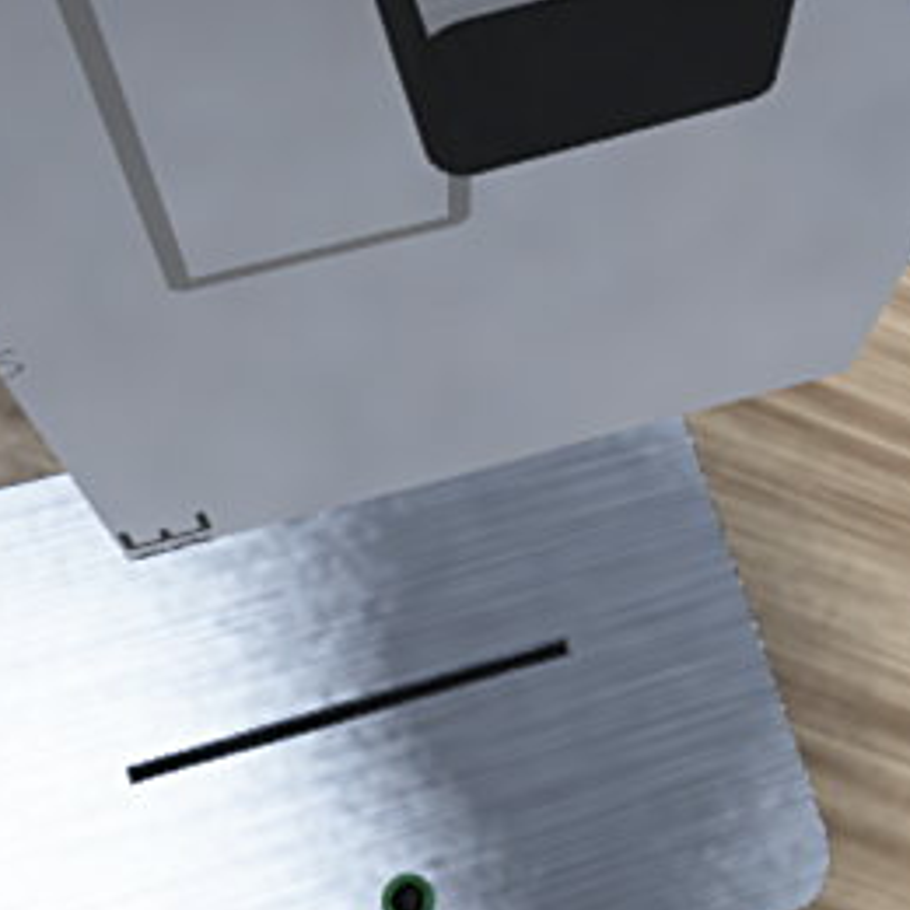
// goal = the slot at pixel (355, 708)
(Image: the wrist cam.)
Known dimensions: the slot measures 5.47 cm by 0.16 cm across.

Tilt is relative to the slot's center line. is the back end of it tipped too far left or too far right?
left
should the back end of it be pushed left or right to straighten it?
right
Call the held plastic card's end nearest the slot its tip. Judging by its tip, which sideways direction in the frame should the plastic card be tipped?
Left
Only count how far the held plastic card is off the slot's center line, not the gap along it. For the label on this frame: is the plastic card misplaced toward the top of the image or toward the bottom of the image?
Top
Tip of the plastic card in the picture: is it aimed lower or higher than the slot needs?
lower
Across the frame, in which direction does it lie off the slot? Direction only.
right
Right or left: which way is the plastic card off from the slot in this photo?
It's off to the right.
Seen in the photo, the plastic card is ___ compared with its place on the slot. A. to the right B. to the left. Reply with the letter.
A
